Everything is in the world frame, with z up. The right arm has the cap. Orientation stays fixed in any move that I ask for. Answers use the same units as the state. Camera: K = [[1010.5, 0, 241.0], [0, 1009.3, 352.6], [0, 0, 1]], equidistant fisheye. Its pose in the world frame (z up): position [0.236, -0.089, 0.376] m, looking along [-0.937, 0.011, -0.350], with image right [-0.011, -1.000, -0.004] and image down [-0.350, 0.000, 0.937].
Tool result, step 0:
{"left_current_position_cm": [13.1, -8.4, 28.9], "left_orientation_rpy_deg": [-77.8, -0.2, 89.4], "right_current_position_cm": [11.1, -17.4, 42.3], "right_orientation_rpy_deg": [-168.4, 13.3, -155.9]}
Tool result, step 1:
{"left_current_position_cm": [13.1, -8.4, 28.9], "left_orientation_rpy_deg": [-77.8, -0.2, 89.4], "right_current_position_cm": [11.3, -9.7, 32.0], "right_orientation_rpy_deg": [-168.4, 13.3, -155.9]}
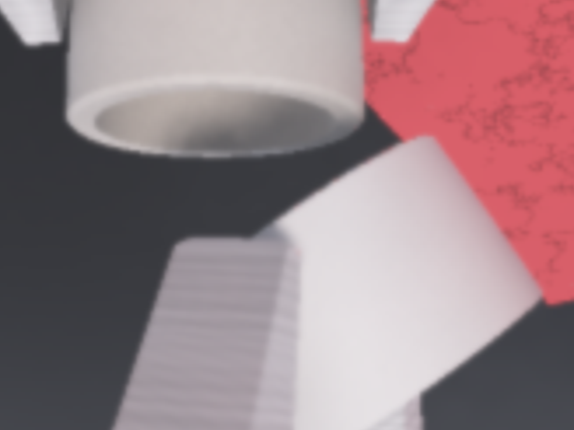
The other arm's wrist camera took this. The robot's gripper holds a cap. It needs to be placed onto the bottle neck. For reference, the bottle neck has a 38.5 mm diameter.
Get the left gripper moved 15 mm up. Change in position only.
[0.0, 0.0, 1.5]
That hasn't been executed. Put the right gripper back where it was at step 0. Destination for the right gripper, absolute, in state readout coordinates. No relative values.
[11.1, -17.4, 42.3]
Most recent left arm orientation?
[-77.8, -0.2, 89.4]
